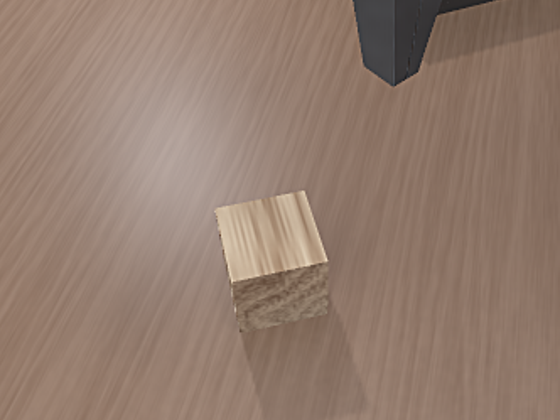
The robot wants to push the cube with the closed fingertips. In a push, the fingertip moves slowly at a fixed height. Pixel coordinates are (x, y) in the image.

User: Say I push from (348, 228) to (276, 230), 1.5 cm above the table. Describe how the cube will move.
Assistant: It slides, and turns counterclockwise by about 40° (seen from above).
